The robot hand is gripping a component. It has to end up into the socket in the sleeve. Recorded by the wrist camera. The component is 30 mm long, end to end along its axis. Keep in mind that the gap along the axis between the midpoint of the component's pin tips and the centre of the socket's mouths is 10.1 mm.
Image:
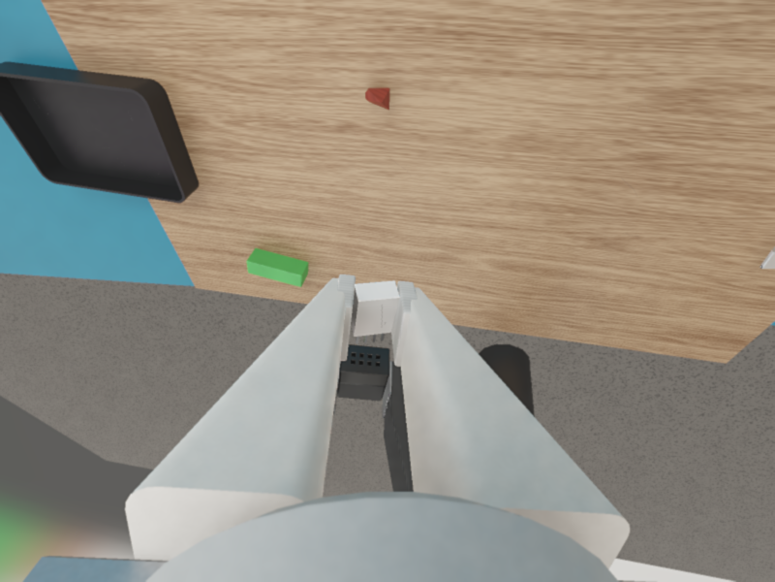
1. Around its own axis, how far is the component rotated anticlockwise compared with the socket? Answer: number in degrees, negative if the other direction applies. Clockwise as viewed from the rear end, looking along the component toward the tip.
15
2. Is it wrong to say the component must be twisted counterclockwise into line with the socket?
Yes
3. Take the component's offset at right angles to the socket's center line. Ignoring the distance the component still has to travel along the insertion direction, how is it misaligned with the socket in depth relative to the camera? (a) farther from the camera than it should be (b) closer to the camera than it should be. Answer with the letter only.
a
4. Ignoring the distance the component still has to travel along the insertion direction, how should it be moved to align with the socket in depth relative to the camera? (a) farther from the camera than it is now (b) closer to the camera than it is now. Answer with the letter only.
b
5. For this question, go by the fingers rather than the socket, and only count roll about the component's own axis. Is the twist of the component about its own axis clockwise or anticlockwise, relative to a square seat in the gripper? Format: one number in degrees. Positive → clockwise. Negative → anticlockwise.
-15
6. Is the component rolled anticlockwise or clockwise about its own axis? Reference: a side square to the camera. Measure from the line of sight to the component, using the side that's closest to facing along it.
anticlockwise
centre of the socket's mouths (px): (365, 359)
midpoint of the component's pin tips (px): (368, 337)
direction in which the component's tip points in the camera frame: [-0.14, 0.65, 0.74]
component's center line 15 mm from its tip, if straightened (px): (372, 315)
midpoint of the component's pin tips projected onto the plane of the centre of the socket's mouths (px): (366, 350)
